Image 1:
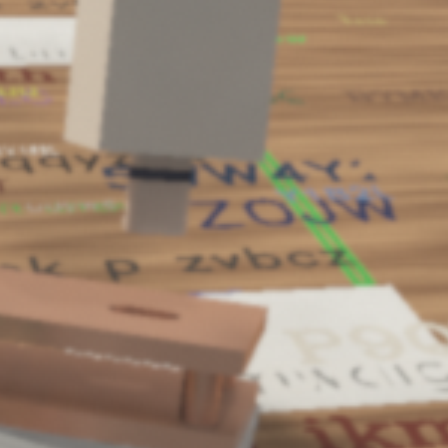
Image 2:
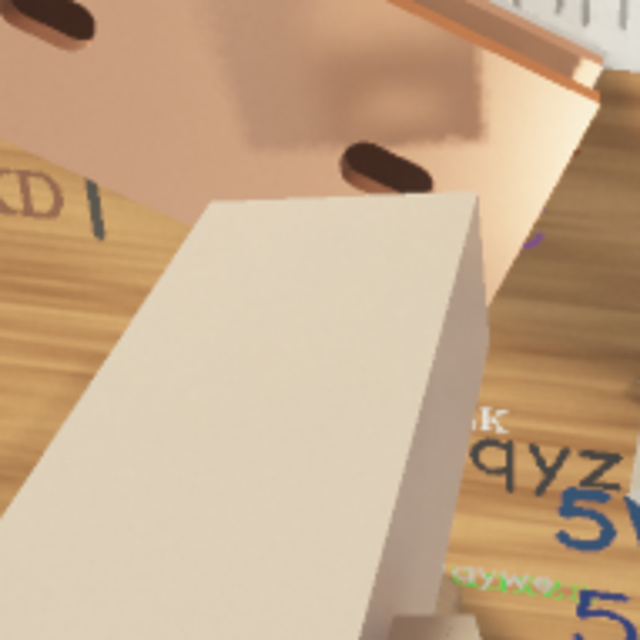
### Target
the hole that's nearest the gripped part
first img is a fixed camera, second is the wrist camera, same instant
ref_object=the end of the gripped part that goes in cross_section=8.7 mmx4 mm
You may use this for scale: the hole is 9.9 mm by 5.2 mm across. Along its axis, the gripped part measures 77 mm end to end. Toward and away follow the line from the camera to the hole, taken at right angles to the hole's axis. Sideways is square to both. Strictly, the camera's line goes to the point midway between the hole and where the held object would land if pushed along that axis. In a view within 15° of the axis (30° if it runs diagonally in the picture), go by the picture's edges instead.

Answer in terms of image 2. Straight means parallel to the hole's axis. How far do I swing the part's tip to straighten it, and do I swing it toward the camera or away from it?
2°, toward the camera

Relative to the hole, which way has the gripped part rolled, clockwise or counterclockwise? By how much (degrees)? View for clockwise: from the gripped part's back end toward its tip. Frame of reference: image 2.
30° counterclockwise

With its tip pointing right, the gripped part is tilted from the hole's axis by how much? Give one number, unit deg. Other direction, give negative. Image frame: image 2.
+1

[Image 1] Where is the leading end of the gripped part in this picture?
(154, 232)

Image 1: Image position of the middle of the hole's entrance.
(144, 312)

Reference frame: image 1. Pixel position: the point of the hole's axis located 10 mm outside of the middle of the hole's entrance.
(152, 239)

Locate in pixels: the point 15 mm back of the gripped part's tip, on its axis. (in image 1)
(165, 121)

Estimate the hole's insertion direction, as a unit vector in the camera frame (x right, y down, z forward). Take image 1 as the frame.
[-0.11, 0.99, 0.10]

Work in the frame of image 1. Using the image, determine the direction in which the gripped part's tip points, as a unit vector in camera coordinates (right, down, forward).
[-0.10, 0.99, 0.07]

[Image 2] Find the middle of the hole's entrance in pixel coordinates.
(386, 176)

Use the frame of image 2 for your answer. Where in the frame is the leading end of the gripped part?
(371, 222)

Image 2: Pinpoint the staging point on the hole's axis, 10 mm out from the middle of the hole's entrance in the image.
(371, 218)

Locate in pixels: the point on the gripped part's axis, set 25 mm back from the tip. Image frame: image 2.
(320, 346)

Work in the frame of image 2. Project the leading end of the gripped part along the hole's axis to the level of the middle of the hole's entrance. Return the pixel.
(388, 176)

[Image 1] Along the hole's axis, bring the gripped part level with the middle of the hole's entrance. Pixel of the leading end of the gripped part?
(145, 312)

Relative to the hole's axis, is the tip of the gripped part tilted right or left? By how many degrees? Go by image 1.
1° right
